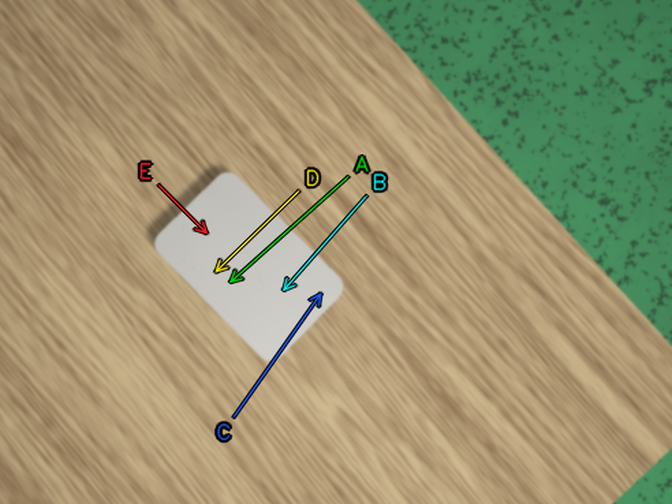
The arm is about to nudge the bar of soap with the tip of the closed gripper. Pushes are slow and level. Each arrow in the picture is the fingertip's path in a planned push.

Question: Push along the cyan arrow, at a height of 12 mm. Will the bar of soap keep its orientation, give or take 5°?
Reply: No.
